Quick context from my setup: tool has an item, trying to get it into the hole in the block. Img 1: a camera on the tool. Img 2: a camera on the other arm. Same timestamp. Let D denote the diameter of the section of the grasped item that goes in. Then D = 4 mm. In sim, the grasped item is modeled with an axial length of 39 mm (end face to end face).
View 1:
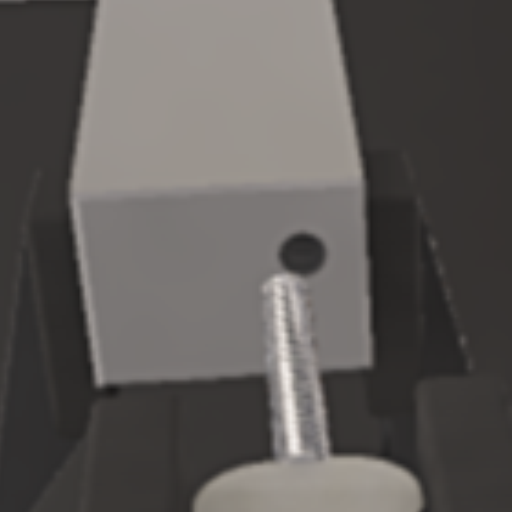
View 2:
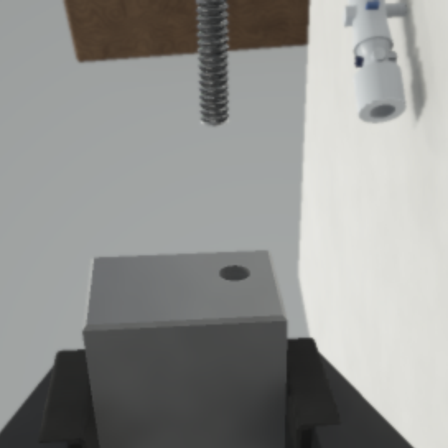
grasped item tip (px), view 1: (285, 294)
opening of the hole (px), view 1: (302, 255)
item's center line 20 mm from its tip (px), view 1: (298, 416)
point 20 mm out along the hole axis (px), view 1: (313, 354)
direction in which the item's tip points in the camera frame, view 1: [-0.14, -0.57, 0.81]
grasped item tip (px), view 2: (214, 121)
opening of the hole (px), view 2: (234, 273)
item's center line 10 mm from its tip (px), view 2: (212, 42)
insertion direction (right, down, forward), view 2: [-0.01, 0.79, 0.61]
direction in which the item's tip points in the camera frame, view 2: [-0.02, 0.78, 0.62]
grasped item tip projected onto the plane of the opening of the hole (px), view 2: (218, 255)
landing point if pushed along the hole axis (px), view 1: (278, 200)
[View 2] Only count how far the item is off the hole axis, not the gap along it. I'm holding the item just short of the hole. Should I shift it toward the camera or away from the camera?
I should shift it toward the camera.
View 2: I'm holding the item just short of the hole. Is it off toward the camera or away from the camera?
It's off away from the camera.
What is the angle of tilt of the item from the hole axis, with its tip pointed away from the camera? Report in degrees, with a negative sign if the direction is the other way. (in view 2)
1
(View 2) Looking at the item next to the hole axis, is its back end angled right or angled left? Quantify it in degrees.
right, 1°
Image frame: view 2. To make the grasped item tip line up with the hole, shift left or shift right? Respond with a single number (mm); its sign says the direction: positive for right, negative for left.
2.2
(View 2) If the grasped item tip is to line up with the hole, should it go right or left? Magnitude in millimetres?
right, 2.2 mm
